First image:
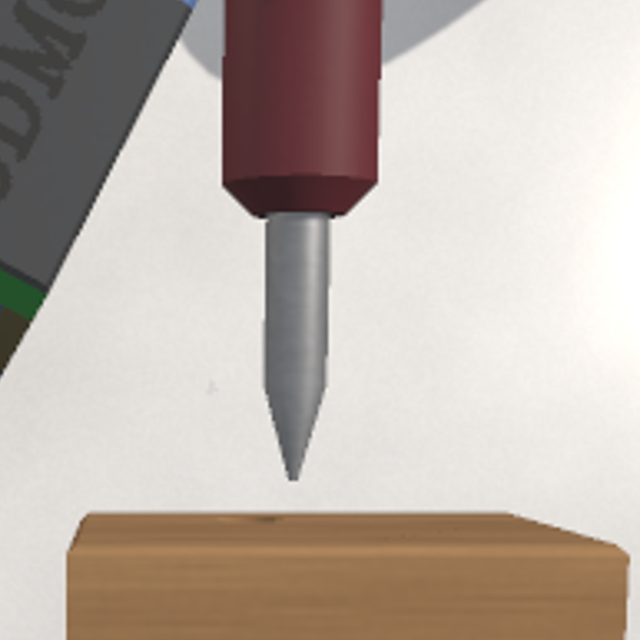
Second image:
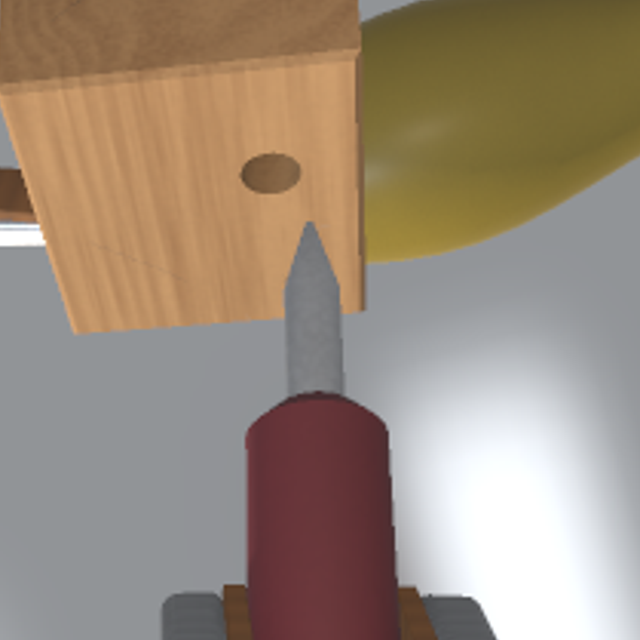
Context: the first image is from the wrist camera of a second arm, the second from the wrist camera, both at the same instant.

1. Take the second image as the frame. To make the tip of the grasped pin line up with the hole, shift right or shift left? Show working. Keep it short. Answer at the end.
Tip at [309, 223], hole at [271, 174]
Gap along the axis ≈ 2.5 mm
Pushed straight in, it lands at [308, 198]
Its miss has a component of 35.9 px right
Scale that way ≈ 12.67 px/mm
Offset = 35.9 / 12.67 = 2.8 mm
=> Left
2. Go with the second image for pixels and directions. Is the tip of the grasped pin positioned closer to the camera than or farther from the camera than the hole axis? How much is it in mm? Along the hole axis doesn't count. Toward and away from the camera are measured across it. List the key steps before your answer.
The second image: tip at [309, 223], hole at [271, 174]
The first image: tip at [293, 480], hole at [248, 519]
Let g be the gap along the axis, d the offset away from the second image's camera, and s the offset to the right in the second image
s ≈ 2.8 mm
In the second image it looks 4.0 mm out along the axis: 0.75 g + 0.66 d - 0.01 s = 4.0
In the first image it looks 3.1 mm across the axis (right is positive): 1.0 d - 0.05 s = 3.1
Solving: g = 2.5 mm, d = 3.2 mm
=> Farther, 3.2 mm
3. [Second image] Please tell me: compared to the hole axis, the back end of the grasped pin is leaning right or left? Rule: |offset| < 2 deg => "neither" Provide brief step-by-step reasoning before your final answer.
Tip at [309, 223]
30 mm back along its center line: [321, 564]
If it were straight, that would be at [327, 563]
The difference has a component of 6.5 px left
At about 14.39 px/mm, that's 6.5 / 14.39 = 0.5 mm
Its back end leans asin(0.5 / 30) = 1° that way, so its tip points right
=> neither
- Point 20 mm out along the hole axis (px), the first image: [252, 215]
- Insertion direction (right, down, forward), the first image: [0.00, 0.99, 0.16]
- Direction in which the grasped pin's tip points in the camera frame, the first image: [0.00, 0.98, 0.17]
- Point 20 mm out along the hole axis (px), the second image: [279, 389]
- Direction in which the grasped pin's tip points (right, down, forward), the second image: [0.02, -0.89, 0.46]
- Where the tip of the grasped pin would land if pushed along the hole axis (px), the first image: [292, 516]
